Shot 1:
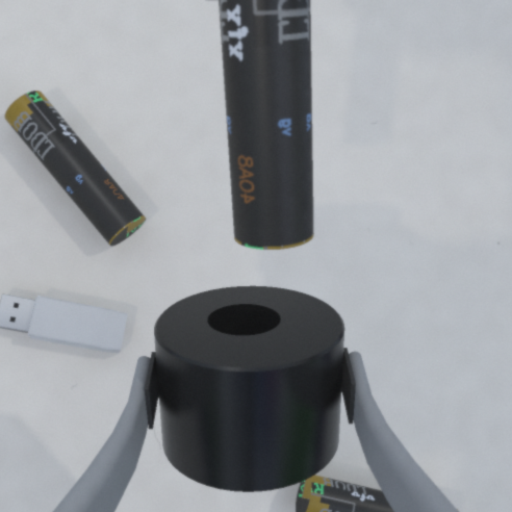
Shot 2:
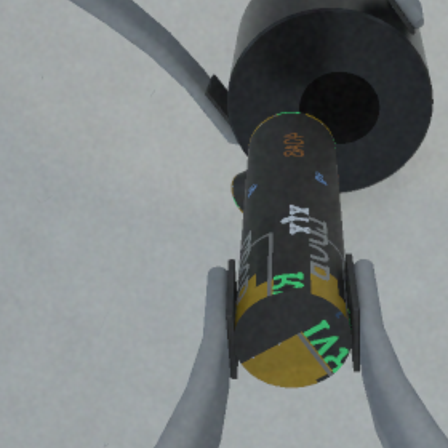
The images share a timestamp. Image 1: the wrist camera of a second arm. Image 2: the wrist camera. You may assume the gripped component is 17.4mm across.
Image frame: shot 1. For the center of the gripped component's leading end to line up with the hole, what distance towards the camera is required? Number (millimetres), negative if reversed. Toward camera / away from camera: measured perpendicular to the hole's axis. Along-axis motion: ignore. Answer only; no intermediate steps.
-7.2
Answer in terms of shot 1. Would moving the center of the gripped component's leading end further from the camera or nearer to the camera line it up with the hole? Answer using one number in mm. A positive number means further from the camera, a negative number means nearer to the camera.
7.2
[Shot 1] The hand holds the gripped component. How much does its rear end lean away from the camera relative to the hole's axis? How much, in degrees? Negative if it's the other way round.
-1
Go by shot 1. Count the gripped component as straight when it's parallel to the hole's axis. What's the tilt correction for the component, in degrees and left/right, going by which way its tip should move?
2° left
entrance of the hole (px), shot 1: (244, 319)
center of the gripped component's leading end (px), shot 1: (274, 235)
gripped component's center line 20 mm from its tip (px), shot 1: (270, 143)
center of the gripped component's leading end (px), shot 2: (292, 151)
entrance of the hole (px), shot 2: (339, 108)
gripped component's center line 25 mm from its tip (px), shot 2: (292, 213)
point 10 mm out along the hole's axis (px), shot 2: (340, 129)
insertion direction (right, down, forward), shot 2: [-0.03, -0.49, 0.87]
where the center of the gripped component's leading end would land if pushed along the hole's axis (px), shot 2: (294, 100)
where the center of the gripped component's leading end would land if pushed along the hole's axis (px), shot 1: (273, 332)
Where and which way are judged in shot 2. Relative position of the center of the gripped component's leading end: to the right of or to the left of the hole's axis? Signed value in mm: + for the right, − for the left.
-9.8
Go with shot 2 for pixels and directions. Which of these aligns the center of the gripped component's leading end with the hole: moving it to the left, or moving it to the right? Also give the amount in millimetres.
9.8 mm right
